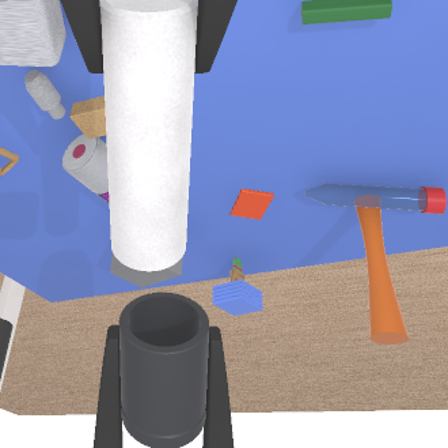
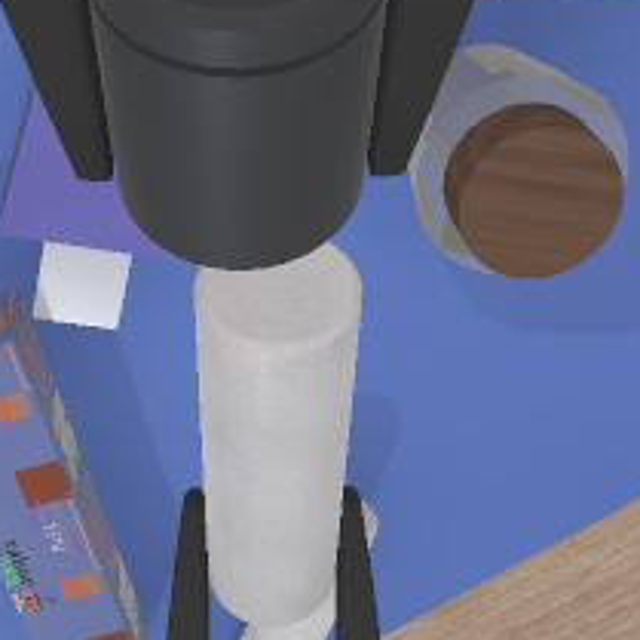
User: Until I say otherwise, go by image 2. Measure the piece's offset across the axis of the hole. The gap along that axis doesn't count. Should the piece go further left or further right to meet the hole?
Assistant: left

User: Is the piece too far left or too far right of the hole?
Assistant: right

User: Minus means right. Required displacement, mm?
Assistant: 5 mm

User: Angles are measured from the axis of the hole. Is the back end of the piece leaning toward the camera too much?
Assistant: Yes

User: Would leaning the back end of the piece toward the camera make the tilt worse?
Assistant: Yes
